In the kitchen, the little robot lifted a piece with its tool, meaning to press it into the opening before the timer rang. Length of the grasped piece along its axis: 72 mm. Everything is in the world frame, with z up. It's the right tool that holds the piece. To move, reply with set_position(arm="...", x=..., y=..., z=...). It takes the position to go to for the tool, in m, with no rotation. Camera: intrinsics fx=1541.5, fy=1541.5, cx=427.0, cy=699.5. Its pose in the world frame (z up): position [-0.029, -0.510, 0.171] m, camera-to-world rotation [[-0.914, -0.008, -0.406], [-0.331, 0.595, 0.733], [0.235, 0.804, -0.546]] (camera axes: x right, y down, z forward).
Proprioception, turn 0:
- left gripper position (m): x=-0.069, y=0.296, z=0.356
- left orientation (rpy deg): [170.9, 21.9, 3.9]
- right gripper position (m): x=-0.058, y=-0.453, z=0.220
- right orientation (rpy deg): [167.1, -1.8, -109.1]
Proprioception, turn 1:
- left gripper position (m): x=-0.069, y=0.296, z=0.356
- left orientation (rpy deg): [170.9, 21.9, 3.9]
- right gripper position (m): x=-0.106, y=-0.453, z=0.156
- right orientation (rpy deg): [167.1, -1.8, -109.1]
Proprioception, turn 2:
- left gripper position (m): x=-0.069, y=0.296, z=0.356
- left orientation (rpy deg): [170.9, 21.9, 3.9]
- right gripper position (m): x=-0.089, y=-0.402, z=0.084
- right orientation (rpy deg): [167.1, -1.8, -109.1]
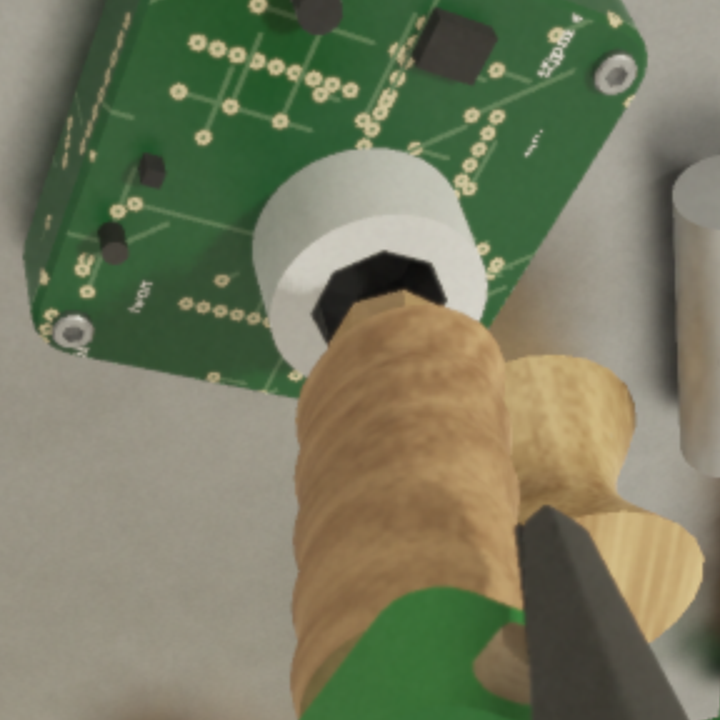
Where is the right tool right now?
x=-0.089, y=-0.402, z=0.084
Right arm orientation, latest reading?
[167.1, -1.8, -109.1]
